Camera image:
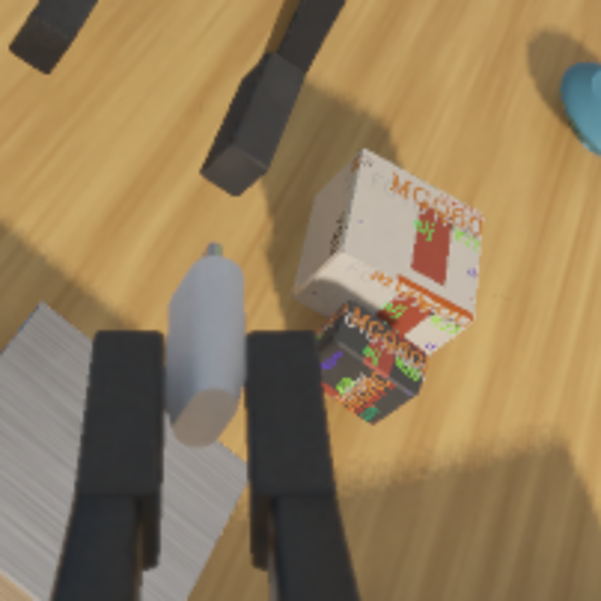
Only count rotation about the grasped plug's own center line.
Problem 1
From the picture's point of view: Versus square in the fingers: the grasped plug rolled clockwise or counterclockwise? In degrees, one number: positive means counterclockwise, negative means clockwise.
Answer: -28
